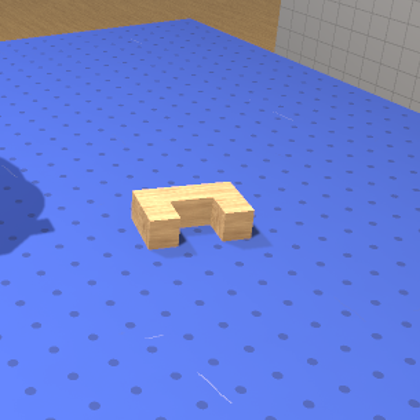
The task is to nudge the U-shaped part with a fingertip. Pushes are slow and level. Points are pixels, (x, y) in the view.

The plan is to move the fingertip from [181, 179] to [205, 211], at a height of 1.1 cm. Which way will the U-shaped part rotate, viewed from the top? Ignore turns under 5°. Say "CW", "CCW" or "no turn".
CW
